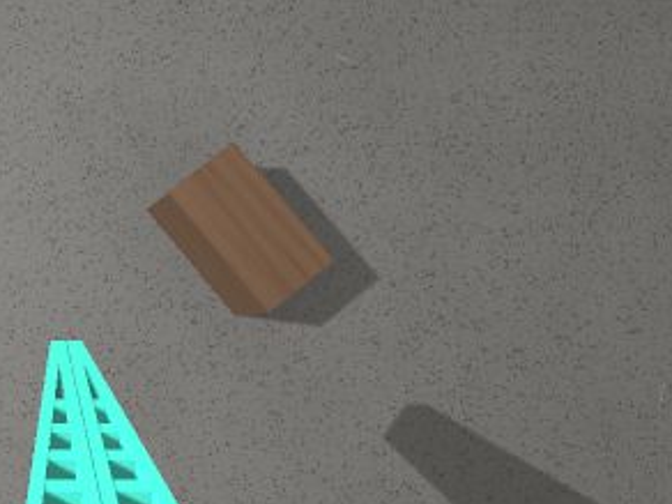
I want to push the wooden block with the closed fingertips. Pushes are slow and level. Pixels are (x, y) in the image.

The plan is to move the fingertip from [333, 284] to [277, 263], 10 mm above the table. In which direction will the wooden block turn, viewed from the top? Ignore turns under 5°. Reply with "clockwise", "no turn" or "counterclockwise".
no turn
